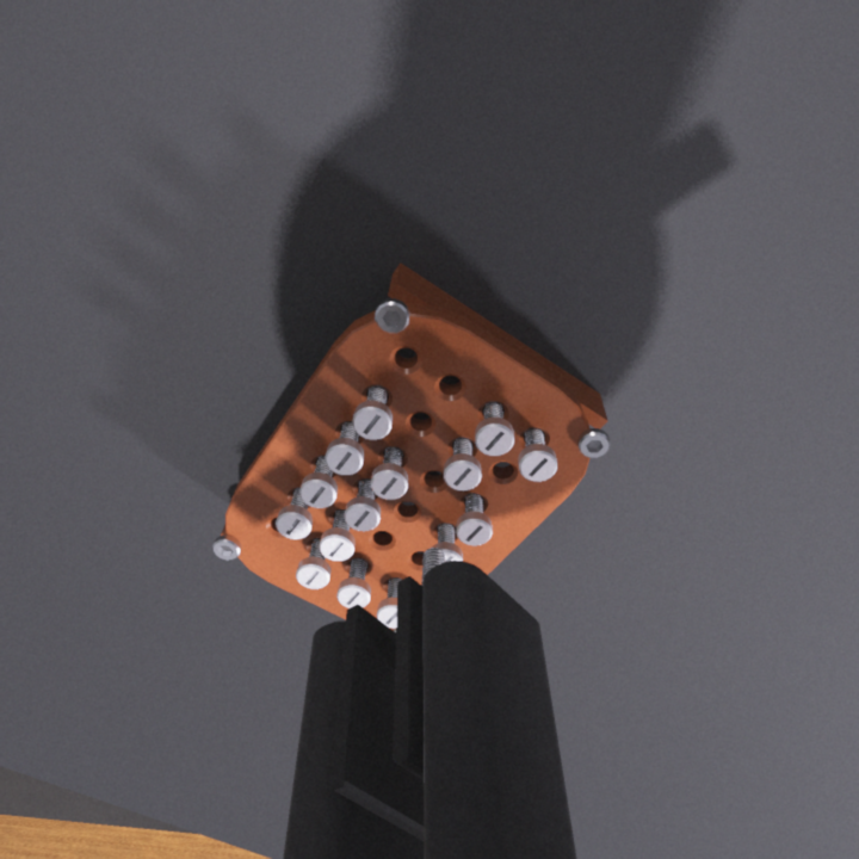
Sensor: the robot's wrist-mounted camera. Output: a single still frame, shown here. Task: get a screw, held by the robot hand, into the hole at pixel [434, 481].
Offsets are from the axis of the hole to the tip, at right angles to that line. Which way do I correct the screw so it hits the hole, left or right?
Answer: left
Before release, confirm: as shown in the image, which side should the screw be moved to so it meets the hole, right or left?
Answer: Left
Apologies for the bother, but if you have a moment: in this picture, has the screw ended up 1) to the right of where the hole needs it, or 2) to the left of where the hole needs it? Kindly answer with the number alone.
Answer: 1
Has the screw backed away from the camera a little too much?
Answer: No
